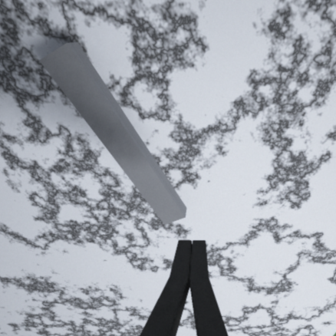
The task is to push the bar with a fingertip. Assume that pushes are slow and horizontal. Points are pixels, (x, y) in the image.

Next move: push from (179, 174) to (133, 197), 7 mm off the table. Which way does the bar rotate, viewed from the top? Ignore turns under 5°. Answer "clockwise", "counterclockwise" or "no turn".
clockwise
